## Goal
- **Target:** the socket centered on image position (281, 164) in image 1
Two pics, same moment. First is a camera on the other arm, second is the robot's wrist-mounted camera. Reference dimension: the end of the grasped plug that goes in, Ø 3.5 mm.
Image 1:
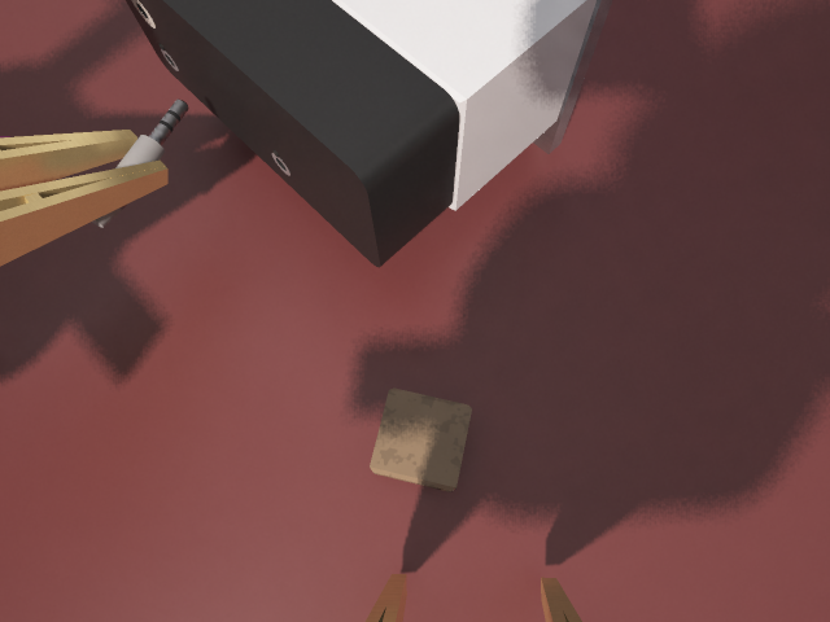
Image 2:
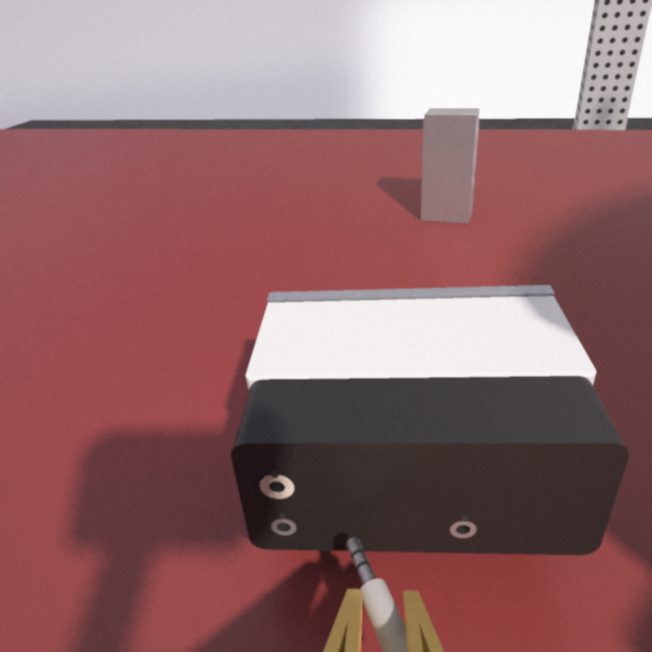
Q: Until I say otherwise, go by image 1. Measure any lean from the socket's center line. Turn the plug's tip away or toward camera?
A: toward

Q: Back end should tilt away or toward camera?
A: away

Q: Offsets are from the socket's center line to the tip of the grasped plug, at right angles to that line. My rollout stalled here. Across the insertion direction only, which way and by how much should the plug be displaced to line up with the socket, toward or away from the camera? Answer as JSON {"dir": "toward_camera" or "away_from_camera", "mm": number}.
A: {"dir": "toward_camera", "mm": 15.3}

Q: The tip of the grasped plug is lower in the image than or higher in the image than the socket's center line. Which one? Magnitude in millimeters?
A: 25.0 mm higher

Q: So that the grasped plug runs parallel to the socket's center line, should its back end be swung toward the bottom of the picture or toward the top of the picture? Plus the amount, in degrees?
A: 15° up

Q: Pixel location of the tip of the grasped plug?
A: [183, 103]

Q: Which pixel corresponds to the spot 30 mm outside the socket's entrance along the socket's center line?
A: [184, 239]

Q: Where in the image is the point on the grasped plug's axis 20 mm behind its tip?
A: [138, 162]

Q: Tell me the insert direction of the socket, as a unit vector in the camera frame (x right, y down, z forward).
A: [0.71, -0.66, 0.23]

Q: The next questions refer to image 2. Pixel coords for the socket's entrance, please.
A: [463, 529]

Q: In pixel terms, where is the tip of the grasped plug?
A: [351, 540]

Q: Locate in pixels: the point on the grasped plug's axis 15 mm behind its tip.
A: [374, 592]

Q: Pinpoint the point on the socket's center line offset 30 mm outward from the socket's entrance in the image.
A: [482, 646]

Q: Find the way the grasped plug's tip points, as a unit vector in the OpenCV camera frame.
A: [-0.30, -0.47, 0.83]

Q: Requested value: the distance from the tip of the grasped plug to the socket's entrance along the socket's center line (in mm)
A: 7.1

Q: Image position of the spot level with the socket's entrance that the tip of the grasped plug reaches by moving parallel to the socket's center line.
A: [352, 517]

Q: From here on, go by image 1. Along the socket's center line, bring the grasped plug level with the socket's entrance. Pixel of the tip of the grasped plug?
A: [205, 87]

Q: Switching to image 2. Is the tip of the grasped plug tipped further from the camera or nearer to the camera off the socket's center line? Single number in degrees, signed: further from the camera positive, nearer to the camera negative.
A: 0
